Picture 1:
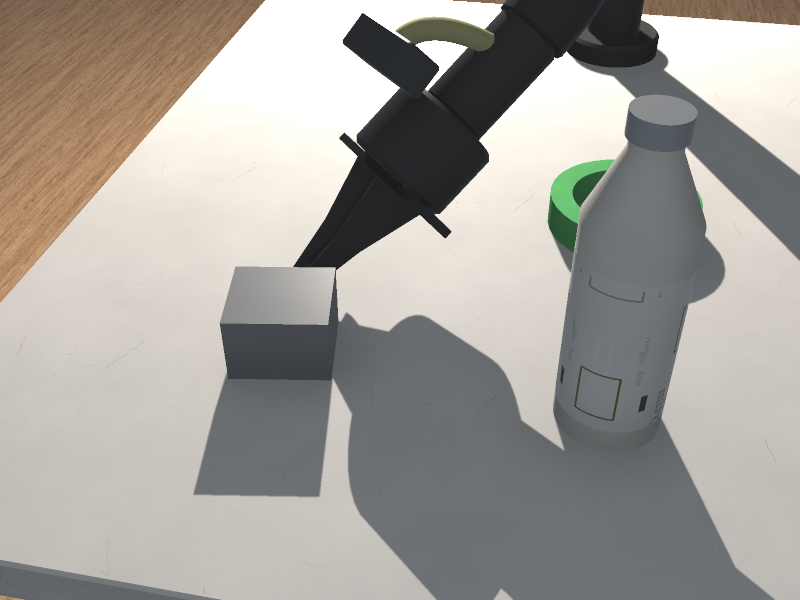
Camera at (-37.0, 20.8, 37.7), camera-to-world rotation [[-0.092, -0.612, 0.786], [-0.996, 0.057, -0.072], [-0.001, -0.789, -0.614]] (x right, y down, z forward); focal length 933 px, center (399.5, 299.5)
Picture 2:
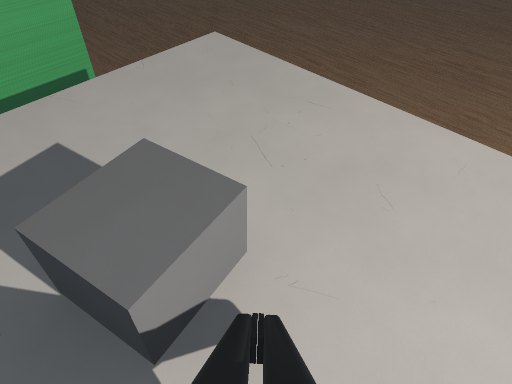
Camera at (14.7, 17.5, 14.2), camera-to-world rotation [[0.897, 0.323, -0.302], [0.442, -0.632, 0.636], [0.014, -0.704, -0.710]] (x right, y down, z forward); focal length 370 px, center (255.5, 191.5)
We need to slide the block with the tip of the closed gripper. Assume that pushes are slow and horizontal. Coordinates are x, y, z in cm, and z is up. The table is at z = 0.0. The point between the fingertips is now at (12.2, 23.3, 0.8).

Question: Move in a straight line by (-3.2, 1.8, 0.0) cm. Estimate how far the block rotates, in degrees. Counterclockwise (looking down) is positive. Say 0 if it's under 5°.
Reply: 16
